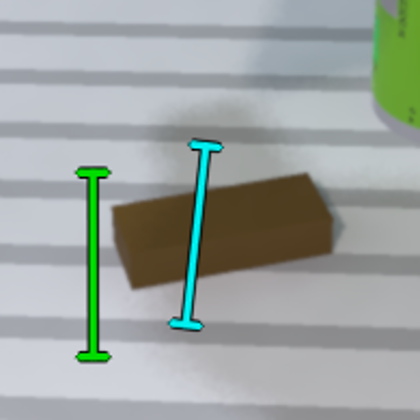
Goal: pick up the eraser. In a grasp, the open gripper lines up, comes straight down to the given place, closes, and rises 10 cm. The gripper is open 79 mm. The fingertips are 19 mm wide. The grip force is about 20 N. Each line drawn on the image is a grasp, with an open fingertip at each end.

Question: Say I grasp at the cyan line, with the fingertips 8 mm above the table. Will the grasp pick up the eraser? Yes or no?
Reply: Yes
